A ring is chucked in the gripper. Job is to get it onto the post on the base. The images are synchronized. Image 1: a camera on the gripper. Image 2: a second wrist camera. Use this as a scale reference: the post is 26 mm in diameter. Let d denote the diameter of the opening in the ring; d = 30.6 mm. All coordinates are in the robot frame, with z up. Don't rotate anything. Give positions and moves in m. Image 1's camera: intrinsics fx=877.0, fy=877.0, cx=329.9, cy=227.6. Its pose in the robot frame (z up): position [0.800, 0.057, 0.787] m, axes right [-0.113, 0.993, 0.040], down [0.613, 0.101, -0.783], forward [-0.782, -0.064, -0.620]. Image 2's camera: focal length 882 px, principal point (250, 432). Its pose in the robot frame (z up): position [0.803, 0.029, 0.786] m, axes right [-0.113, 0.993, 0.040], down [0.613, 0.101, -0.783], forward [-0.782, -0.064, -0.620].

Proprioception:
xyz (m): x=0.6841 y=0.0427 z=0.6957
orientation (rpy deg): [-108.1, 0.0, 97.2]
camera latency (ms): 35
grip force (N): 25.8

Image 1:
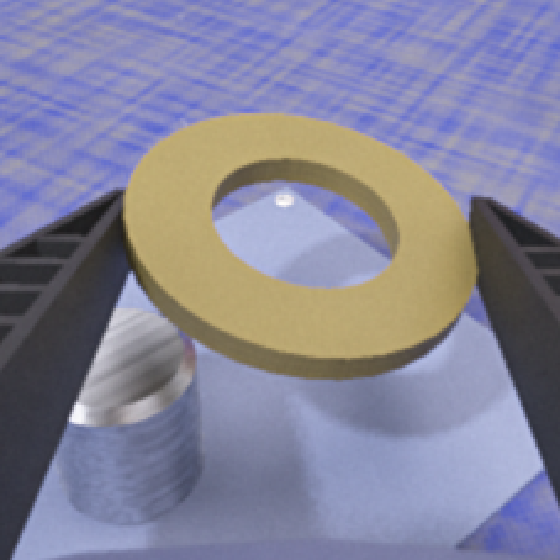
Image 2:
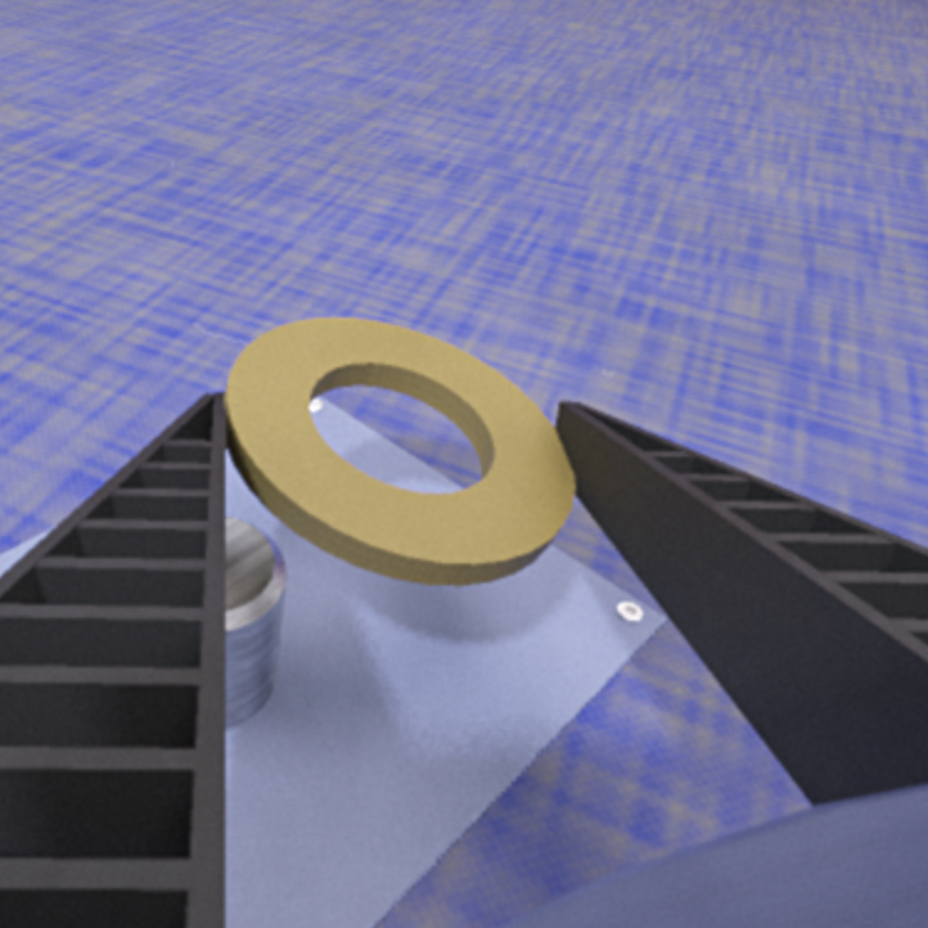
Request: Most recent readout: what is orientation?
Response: [-108.1, 0.0, 97.2]
